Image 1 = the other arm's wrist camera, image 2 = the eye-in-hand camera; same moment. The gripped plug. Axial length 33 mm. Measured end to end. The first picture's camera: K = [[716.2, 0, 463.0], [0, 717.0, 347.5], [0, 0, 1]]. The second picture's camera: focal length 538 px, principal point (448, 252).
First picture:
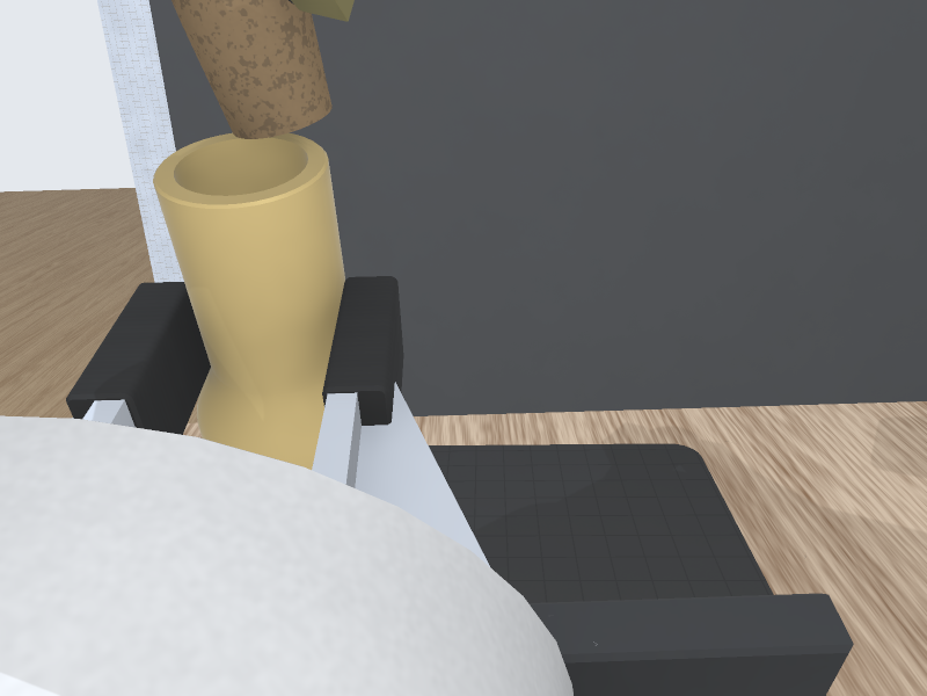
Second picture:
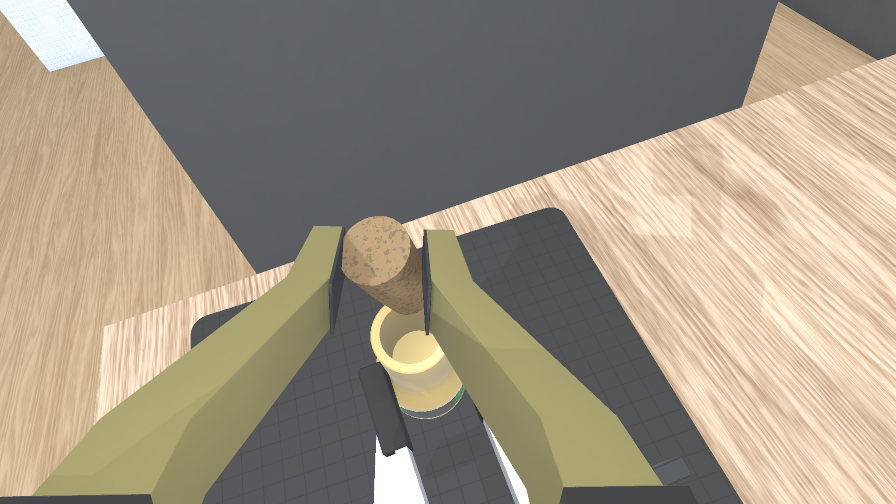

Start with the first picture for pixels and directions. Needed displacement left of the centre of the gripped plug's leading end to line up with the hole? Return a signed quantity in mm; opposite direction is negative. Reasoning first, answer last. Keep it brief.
Leading end at (282, 118), hole at (241, 164)
Gap along the axis ≈ 1.6 mm
Pushed straight in, it lands at (284, 128)
Its miss has a component of 48.9 px right
Scale that way ≈ 6.75 px/mm
Offset = 48.9 / 6.75 = 7.2 mm
So: 7.2
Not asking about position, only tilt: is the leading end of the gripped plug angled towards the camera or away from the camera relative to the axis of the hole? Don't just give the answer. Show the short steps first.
If it were straight, the gripped plug would be seen about 69° from end-on
It's seen about 74° from end-on
Its back end leans 74 - 69 = 5° away from the camera, so its leading end points towards the camera
So: Towards
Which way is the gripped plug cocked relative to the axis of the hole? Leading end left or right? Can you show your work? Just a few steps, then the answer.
Leading end at (282, 118)
10 mm back along its center line: (260, 53)
If it were straight, that would be at (271, 53)
The difference has a component of 10.3 px left
At about 6.87 px/mm, that's 10.3 / 6.87 = 1.5 mm
Its back end leans asin(1.5 / 10) = 9° that way, so its leading end points right
So: Right
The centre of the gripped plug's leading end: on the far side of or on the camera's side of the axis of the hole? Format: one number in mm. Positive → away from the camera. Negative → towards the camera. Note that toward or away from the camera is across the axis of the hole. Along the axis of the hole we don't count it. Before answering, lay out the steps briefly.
The first picture: leading end at (282, 118), hole at (241, 164)
The second picture: leading end at (409, 290), hole at (410, 333)
Let g be the gap along the axis, d the offset away from the first picture's camera, and s the offset to the right in the first picture
s ≈ 7.2 mm
In the first picture it looks 5.9 mm out along the axis: 0.91 g + 0.41 d - 0.01 s = 5.9
In the second picture it looks 12.7 mm out along the axis: 0.27 g + 0.93 d + 0.25 s = 12.7
Solving: g = 1.5 mm, d = 11.3 mm
So: 11.3
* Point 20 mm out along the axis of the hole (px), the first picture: (208, 17)
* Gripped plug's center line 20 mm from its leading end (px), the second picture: (389, 267)
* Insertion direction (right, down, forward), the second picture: [0.03, 0.39, 0.92]
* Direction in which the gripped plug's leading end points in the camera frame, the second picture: [0.21, 0.38, 0.90]
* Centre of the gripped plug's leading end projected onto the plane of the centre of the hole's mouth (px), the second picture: (409, 291)
